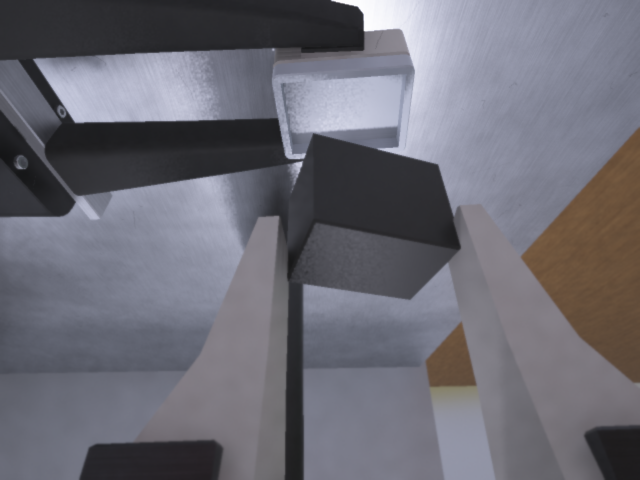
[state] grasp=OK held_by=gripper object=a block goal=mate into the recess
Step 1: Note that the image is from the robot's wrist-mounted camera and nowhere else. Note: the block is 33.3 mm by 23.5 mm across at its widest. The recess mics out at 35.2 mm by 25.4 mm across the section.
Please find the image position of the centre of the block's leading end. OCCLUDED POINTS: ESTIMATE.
[360, 181]
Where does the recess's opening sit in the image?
[344, 117]
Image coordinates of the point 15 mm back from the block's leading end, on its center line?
[364, 224]
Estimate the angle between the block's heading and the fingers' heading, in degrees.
0°
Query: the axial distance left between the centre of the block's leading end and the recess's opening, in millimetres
26.0 mm
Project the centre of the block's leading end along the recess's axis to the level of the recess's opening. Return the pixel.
[353, 122]
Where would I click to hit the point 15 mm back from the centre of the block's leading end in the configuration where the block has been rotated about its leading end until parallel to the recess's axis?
[364, 224]
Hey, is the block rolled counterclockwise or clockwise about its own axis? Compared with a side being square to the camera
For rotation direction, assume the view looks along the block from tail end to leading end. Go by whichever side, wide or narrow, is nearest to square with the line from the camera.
Clockwise
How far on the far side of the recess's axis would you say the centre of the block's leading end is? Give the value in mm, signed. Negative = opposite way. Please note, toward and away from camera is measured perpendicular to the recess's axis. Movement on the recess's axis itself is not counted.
2.2
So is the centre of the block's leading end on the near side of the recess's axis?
No
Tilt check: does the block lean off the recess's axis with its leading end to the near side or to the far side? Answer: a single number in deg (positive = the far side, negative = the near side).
0
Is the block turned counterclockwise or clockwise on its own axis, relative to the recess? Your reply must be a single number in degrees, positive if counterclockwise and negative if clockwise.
-21
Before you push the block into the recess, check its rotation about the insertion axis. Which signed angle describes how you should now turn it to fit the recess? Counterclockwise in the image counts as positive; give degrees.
+21°
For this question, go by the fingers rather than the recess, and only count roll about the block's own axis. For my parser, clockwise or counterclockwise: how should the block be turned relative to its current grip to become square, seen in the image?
counterclockwise
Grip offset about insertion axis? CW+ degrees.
+21°
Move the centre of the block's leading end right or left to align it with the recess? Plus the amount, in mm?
Left, 2.8 mm
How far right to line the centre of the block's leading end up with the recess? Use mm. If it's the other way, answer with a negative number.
-2.8
